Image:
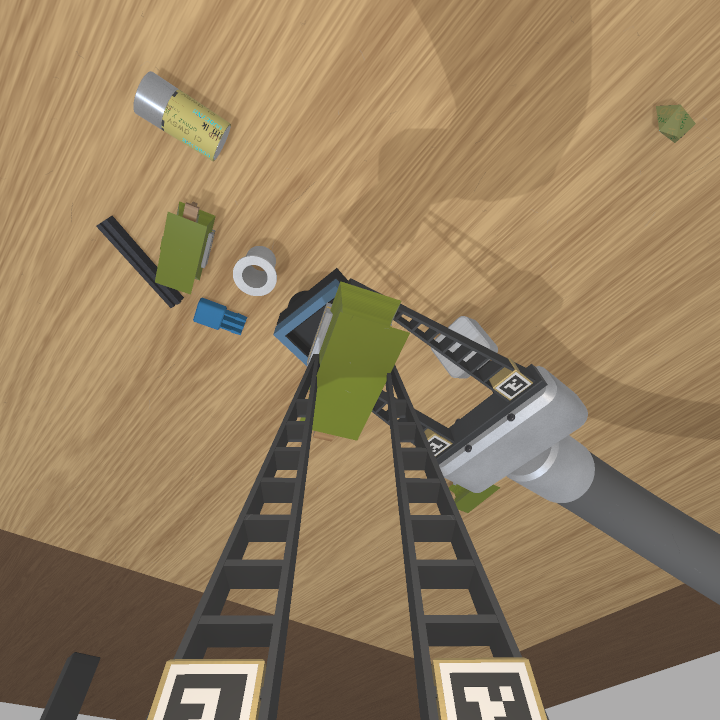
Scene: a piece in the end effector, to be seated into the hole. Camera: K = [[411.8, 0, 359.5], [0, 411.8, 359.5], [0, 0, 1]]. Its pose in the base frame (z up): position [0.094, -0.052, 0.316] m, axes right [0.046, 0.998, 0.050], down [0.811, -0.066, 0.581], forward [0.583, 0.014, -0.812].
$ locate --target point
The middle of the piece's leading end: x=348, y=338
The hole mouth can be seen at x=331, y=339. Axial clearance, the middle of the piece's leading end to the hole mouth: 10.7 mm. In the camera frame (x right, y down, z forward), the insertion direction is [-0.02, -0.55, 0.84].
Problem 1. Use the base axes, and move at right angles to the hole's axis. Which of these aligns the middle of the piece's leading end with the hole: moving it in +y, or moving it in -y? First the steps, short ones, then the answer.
Move right ≈ -7.8 mm, along [0.11, 0.99, 0.04]
Move away from the camera ≈ 7.3 mm, along [0.99, -0.11, 0.04]
y: -7.8 × 0.99 + 7.3 × -0.11 = -8.5 mm
Answer: -y
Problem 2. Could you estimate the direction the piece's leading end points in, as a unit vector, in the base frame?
[0.02, 0.01, -1.00]
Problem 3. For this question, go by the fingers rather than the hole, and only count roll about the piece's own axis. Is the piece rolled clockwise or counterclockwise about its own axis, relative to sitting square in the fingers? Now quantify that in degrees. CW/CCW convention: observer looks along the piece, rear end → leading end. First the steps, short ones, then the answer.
Across its leading end, its midline runs from x=318, y=329 to x=377, y=346
Square in the fingers, that would run from x=317, y=338 to x=379, y=338
So it's rolled about 19° clockwise
Answer: 19 degrees clockwise
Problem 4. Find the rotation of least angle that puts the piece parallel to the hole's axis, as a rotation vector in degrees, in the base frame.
[1, -1, 0]
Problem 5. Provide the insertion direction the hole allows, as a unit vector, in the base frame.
[0.05, 0.03, -1.00]
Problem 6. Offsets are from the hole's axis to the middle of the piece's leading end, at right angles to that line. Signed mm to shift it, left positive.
7.8 mm
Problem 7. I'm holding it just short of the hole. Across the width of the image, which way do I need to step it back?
To the left.
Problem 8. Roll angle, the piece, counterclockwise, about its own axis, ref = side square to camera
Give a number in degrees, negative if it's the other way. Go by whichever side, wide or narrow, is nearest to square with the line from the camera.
-20
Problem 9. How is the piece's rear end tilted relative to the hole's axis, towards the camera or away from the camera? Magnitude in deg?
1 degree away
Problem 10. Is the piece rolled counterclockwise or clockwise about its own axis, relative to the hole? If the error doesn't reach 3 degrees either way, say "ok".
Counterclockwise
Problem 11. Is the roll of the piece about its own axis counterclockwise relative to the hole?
Yes
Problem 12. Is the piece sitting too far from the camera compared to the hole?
No
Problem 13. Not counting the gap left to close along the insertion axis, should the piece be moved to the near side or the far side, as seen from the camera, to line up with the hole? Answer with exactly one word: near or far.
far
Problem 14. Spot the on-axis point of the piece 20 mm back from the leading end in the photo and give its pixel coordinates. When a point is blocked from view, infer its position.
x=349, y=364
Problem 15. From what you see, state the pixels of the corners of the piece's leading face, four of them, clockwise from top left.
x=328, y=302, x=388, y=321, x=366, y=370, x=310, y=354
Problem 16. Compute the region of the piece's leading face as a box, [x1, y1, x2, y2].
[310, 302, 388, 370]
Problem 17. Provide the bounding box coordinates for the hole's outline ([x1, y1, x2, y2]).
[286, 299, 375, 375]
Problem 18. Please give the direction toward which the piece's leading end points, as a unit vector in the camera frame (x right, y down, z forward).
[-0.04, -0.56, 0.83]
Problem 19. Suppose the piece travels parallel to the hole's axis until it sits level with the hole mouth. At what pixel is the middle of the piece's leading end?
x=348, y=326
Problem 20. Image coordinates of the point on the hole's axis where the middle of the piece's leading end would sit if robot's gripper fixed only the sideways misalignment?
x=330, y=351
